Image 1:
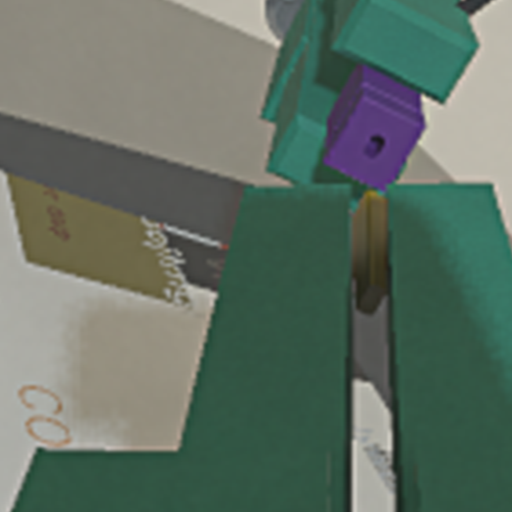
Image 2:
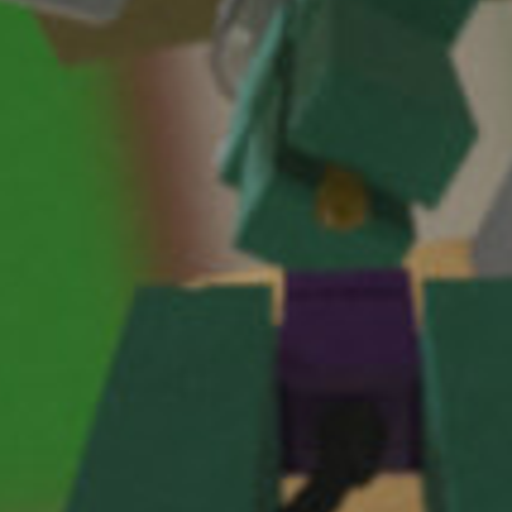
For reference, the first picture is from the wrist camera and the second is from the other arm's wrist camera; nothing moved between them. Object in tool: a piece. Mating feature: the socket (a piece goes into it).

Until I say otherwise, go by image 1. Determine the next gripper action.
Swing the piece's tail end 2 degrees nearer to the camera, pivoting on its tip. Move the piece 1.2 mm to the right and 1.5 mm further from the camera. Then guide it straight in.
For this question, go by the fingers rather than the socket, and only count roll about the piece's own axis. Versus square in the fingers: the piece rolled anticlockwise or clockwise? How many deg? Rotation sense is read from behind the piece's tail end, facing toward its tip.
Unclear from this view: probably between 58 degrees clockwise and 23 degrees clockwise. A closer look or another angle would help.
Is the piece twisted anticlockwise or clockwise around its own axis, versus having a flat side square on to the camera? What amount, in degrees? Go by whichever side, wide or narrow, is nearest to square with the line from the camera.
Unclear from this view: probably between 54 degrees clockwise and 14 degrees clockwise. I'd look again from closer, or from another side.
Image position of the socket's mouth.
(374, 146)
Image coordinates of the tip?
(367, 198)
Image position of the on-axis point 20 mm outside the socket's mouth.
(376, 200)
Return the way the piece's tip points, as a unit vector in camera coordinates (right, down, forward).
[-0.04, -0.53, 0.85]
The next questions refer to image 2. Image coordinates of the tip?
(340, 225)
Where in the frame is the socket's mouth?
(348, 317)
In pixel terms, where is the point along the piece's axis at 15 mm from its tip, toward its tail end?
(343, 186)
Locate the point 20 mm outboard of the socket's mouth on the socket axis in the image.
(346, 245)
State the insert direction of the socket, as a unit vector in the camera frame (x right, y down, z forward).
[0.02, 0.50, -0.86]
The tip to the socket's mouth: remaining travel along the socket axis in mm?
22.4 mm
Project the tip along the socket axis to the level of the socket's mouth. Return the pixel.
(341, 302)
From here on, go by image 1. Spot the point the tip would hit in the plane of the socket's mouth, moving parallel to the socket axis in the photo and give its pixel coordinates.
(366, 138)
